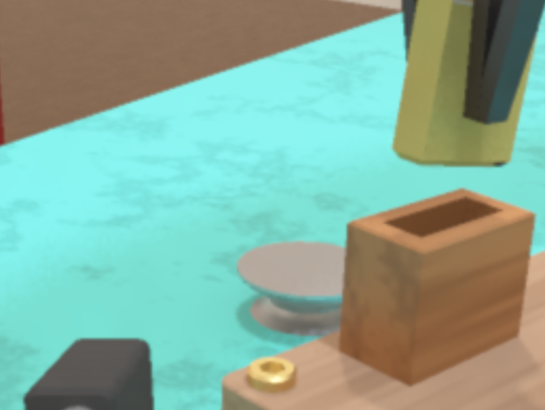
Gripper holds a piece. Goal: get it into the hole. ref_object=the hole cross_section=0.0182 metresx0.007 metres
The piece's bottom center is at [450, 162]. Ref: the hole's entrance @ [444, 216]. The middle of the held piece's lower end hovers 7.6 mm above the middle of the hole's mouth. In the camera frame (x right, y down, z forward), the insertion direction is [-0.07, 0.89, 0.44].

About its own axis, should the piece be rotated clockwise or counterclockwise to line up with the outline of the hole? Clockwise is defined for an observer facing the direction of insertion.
counterclockwise

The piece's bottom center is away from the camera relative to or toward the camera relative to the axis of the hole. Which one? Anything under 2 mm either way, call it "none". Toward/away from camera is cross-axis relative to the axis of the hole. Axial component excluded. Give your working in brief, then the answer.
Bottom at [450, 162], hole at [444, 216]
Gap along the axis ≈ 7.6 mm
Pushed straight in, it lands at [445, 215]
Its miss has a component of 0.7 px away from the camera
Scale that way ≈ 2.41 px/mm
Offset = 0.7 / 2.41 = 0.3 mm
So: none

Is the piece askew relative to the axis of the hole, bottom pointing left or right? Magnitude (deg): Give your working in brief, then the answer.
Bottom at [450, 162]
10 mm back along its center line: [465, 89]
If it were straight, that would be at [458, 89]
The difference has a component of 6.6 px right
At about 7.55 px/mm, that's 6.6 / 7.55 = 0.9 mm
Its top leans asin(0.9 / 10) = 5° that way, so its bottom points left
So: left, 5°

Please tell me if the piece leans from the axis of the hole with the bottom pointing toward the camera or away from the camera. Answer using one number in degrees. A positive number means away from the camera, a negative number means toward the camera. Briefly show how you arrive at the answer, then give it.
If it were straight, the piece would be seen about 73° from end-on
It's seen about 81° from end-on
Its top leans 81 - 73 = 8° away from the camera, so its bottom points toward the camera
So: -8

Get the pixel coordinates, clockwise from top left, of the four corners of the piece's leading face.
[400, 158], [478, 160], [499, 167], [421, 166]

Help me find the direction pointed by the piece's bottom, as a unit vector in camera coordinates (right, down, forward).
[-0.17, 0.93, 0.32]

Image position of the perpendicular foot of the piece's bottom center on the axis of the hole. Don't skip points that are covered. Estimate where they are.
[450, 163]
